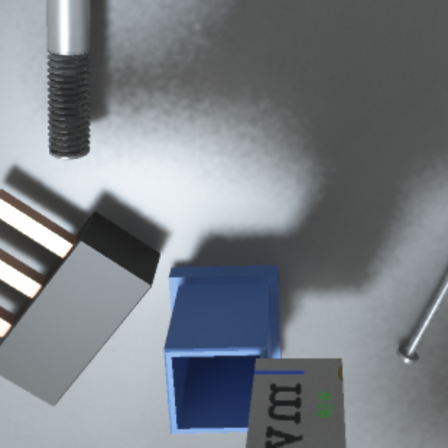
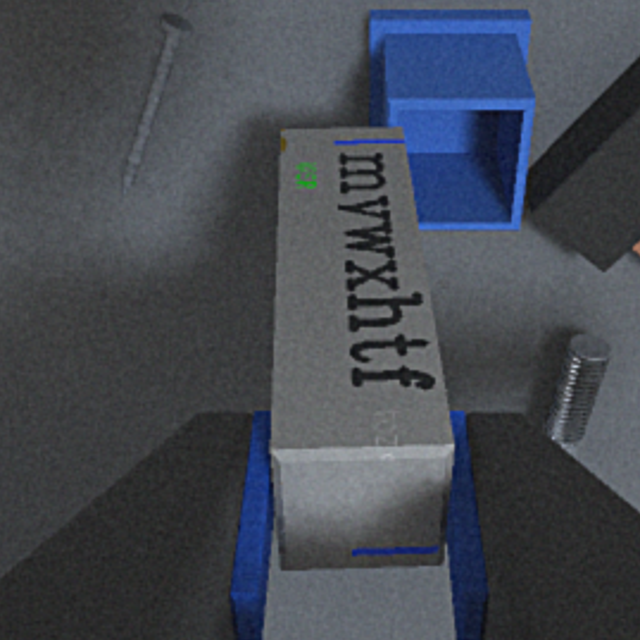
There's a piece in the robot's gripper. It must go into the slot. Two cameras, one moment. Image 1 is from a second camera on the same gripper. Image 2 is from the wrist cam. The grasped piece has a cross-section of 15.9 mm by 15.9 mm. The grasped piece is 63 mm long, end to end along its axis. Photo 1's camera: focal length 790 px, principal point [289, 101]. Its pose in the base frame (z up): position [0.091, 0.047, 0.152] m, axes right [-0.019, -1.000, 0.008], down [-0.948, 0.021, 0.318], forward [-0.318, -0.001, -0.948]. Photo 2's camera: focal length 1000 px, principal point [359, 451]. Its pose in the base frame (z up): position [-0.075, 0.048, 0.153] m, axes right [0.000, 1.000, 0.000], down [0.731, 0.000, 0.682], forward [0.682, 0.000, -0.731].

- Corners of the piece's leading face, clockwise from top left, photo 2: [287, 132], [396, 130], [393, 226], [292, 228]
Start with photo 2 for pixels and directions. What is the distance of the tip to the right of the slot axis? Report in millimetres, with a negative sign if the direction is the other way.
-15.7
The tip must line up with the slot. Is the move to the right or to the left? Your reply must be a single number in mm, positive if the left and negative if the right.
-15.7
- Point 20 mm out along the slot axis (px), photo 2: [468, 247]
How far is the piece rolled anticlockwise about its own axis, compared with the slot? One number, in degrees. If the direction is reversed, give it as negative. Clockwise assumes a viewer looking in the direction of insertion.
0
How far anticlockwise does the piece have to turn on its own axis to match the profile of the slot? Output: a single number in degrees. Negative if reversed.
0
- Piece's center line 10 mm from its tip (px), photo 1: [298, 428]
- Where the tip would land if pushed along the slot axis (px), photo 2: [342, 175]
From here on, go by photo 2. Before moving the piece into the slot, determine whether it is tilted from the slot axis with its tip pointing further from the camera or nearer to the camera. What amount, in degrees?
0 degrees
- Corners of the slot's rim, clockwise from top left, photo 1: [171, 356], [260, 354], [262, 427], [177, 429]
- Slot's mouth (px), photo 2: [456, 169]
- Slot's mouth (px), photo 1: [217, 392]
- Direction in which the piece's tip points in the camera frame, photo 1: [0.03, -0.32, 0.95]
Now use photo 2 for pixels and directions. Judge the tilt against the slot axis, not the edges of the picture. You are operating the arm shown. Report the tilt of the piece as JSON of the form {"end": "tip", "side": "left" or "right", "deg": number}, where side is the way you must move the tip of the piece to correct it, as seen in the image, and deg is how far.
{"end": "tip", "side": "right", "deg": 2}
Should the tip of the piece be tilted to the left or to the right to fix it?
The tip should be tilted to the right.
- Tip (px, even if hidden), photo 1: [299, 391]
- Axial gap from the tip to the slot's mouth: 1.4 mm
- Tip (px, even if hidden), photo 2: [342, 180]
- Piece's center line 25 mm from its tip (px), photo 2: [348, 284]
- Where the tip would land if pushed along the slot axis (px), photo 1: [299, 386]
